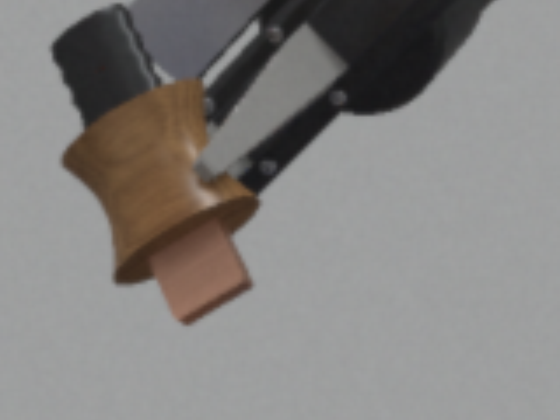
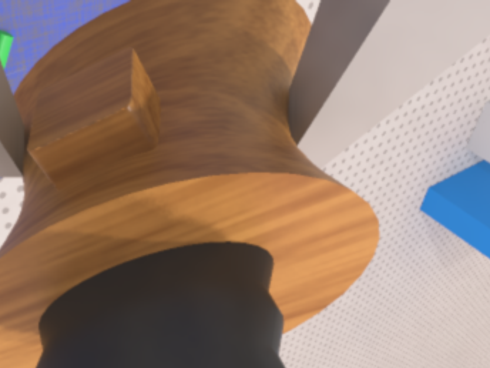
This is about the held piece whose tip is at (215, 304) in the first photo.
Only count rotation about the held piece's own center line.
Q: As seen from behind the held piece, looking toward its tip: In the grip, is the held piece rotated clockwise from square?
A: No

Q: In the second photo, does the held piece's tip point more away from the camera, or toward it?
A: Away

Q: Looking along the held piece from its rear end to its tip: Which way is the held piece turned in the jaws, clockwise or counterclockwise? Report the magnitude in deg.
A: Counterclockwise, 27°

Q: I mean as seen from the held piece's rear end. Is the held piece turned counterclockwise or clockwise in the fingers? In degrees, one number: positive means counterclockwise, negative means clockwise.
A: 27
